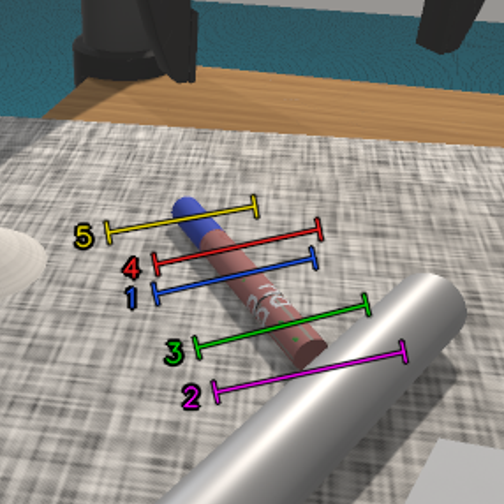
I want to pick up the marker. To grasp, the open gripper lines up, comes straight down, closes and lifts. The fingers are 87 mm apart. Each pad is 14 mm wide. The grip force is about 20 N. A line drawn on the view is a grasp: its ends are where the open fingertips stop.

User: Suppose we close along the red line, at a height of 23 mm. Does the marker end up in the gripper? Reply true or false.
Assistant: false
